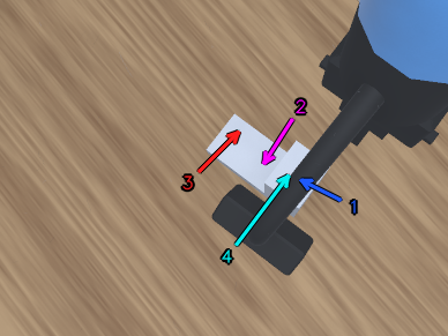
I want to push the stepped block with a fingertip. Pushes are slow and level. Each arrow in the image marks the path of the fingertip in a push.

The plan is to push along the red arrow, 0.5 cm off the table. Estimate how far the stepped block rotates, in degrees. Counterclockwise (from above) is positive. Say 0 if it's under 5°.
-35
